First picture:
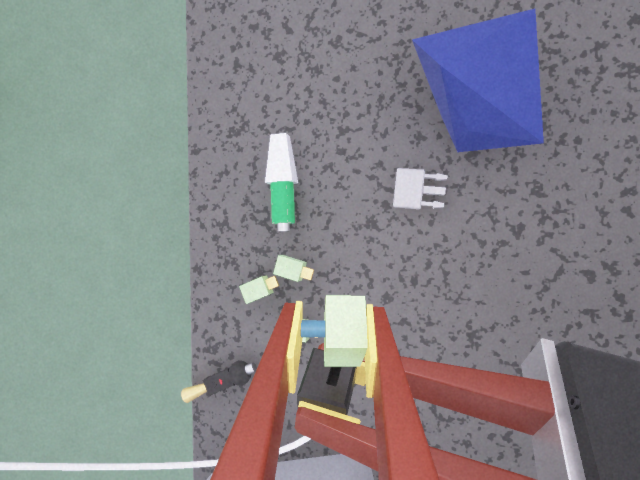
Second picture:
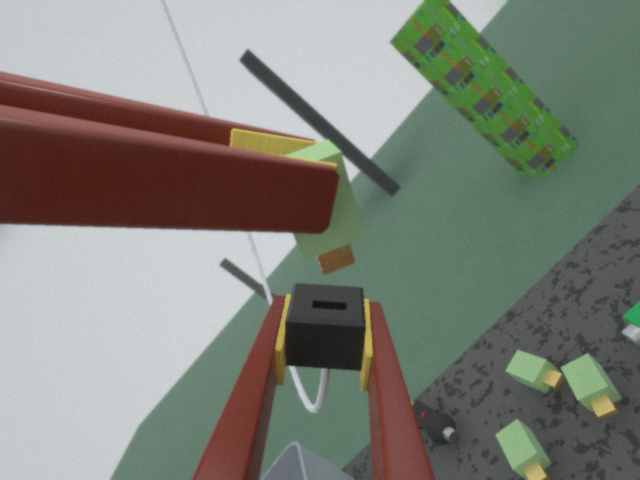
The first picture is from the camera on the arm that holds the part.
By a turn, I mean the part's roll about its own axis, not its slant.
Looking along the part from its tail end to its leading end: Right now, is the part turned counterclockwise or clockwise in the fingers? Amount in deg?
3° counterclockwise
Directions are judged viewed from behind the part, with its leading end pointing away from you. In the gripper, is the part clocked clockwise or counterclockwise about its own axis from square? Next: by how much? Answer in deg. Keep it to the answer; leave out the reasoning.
3° counterclockwise
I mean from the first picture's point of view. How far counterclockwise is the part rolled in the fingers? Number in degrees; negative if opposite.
+3
